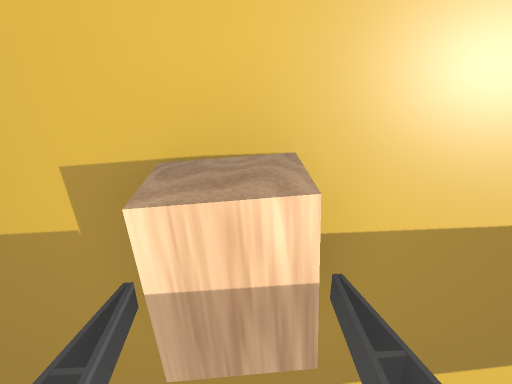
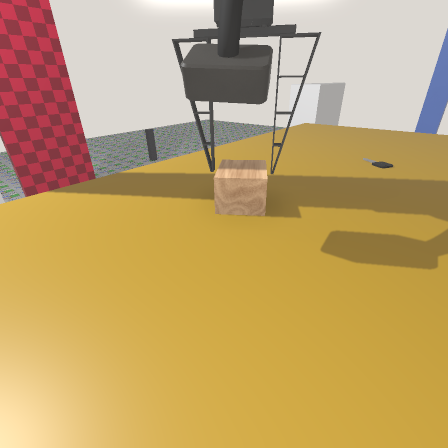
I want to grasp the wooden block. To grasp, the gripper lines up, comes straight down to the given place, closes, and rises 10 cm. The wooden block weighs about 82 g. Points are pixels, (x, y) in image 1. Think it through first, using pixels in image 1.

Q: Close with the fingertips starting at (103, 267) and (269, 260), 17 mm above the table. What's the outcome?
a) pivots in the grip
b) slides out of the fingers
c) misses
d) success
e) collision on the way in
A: Way in: a finger hits the wooden block at (275, 316).
Answer: e
